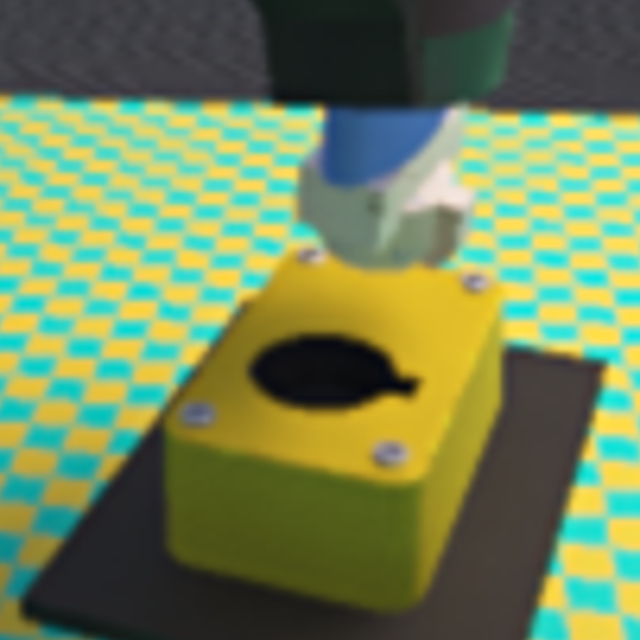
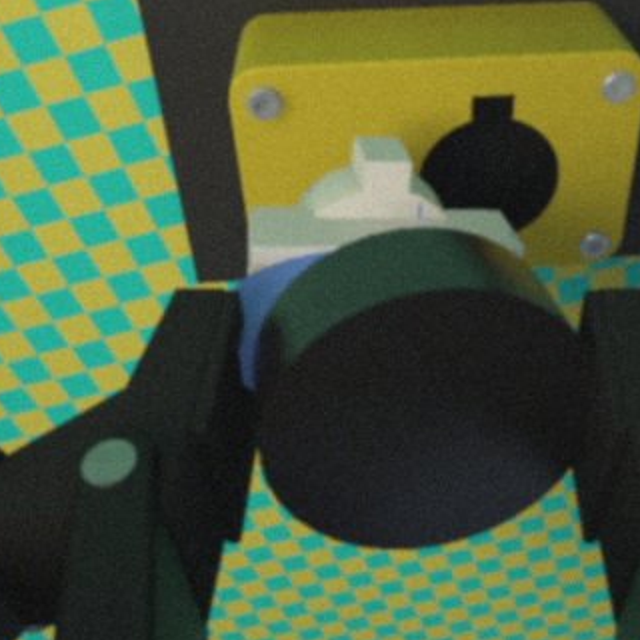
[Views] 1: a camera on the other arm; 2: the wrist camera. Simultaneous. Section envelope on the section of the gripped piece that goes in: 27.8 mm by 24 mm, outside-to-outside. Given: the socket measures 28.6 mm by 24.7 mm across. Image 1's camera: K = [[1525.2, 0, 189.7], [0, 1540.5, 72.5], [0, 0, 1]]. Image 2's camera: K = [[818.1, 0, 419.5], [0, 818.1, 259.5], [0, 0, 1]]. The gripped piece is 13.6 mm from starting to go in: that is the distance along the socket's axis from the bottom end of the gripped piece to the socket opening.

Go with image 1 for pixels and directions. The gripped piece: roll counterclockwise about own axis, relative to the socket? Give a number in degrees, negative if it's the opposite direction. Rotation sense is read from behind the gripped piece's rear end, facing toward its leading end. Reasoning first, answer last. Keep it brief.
Across its leading end, its midline runs from (318, 219) to (434, 260)
Matched to the socket, that would run from (314, 223) to (437, 255)
So it's rolled about 8° clockwise
So: -8
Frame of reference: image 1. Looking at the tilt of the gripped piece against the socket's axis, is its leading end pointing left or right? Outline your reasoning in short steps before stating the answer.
Leading end at (375, 239)
20 mm back along its center line: (385, 140)
If it were straight, that would be at (376, 132)
The difference has a component of 9.6 px right
At about 5.99 px/mm, that's 9.6 / 5.99 = 1.6 mm
Its rear end leans asin(1.6 / 20) = 5° that way, so its leading end points left
So: Left
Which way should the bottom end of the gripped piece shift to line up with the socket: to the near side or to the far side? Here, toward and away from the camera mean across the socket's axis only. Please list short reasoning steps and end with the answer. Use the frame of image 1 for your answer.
Image 1: leading end at (375, 239), socket at (322, 370)
Image 2: leading end at (362, 222), socket at (488, 181)
Let g be the gap along the axis, d the offset away from image 1's camera, and s the offset to the right in image 1
s ≈ 8.7 mm
In image 1 it looks 22.3 mm out along the axis: 0.85 g + 0.52 d - 0.01 s = 22.3
In image 2 it looks -20.5 mm across the axis (right is positive): -1.0 d + 0.01 s = -20.5
Solving: g = 13.7 mm, d = 20.6 mm
So: Near side
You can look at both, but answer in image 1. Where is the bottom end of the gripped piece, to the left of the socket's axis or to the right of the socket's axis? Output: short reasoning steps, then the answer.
Leading end at (375, 239), socket at (322, 370)
Gap along the axis ≈ 13.6 mm
Pushed straight in, it lands at (374, 309)
Its miss has a component of 51.2 px right
Scale that way ≈ 5.89 px/mm
Offset = 51.2 / 5.89 = 8.7 mm
So: Right
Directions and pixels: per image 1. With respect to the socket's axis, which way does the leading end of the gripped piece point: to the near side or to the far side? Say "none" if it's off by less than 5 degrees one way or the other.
Far side
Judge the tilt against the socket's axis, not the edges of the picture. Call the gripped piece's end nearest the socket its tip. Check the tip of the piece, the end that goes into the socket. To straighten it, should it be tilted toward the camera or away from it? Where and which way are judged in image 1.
Toward the camera
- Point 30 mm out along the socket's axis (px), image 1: (322, 204)
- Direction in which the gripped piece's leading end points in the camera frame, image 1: [-0.03, 0.87, 0.49]
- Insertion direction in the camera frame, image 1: [0.03, 0.94, 0.35]
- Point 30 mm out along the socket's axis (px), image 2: (523, 290)
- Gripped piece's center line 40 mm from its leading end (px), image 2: (416, 378)
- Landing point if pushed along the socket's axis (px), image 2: (358, 177)
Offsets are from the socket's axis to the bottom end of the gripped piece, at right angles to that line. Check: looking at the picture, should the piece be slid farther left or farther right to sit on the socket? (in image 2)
Farther right
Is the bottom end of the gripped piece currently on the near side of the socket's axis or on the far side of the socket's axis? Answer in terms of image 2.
Near side
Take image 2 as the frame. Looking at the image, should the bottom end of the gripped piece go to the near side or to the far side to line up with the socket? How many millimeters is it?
Far side, 6.0 mm
